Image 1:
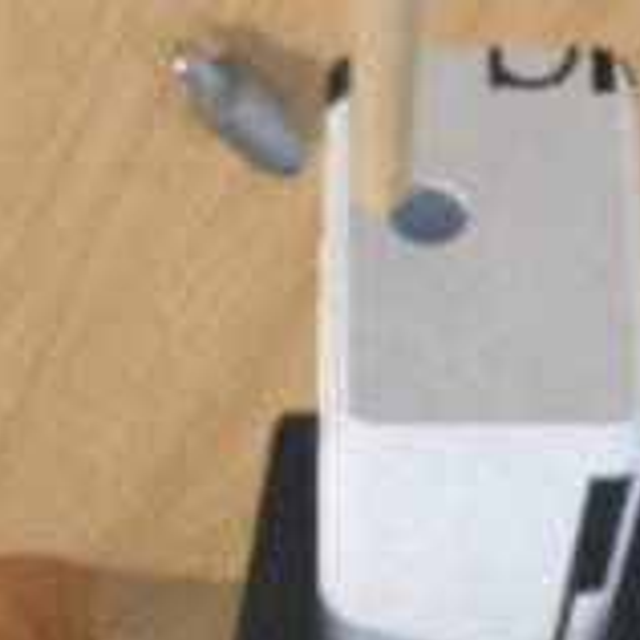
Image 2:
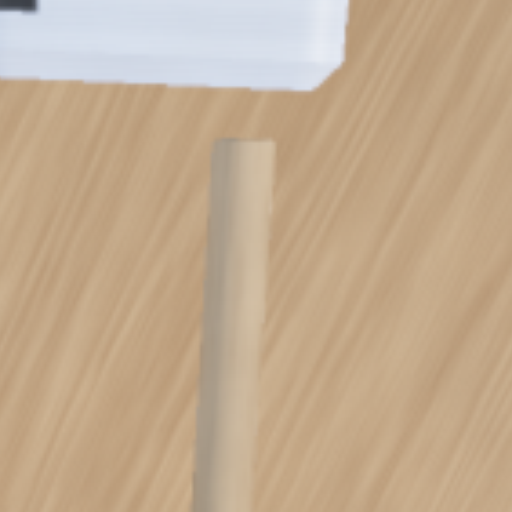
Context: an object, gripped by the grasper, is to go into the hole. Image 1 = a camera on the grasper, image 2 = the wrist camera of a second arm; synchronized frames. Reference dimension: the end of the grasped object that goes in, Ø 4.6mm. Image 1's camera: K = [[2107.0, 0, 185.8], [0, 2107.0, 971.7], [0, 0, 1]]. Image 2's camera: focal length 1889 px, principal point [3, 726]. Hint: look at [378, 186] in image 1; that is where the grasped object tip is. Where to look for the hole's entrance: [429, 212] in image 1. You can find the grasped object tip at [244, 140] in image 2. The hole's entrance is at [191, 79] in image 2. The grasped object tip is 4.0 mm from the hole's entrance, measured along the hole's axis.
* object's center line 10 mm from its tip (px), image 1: [382, 91]
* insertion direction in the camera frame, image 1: [0.04, 0.38, 0.92]
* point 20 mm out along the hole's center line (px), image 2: [172, 358]
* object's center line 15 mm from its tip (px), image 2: [231, 351]
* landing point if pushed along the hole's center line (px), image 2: [248, 82]
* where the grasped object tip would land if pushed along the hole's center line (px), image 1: [376, 224]

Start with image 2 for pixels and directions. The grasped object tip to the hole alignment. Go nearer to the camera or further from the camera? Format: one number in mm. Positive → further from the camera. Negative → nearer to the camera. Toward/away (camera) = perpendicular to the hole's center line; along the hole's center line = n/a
+1

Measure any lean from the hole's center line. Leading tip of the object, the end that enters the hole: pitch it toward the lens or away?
Toward the lens

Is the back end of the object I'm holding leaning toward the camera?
Yes.

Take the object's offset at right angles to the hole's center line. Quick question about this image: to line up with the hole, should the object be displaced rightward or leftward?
It should be displaced leftward.

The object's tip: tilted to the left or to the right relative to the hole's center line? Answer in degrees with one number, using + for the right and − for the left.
-1.1
